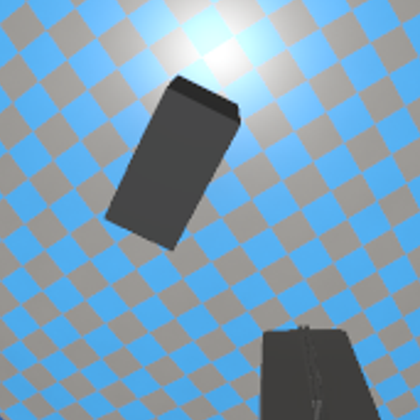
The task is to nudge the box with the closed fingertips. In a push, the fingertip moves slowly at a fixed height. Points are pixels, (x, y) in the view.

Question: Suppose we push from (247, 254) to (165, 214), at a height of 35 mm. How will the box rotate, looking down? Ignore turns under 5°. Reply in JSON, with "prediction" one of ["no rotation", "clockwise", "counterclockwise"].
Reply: {"prediction": "clockwise"}

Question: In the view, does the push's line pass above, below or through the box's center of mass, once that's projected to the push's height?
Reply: Below it

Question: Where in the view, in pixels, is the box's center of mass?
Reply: (175, 157)

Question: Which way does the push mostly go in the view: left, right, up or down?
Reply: left
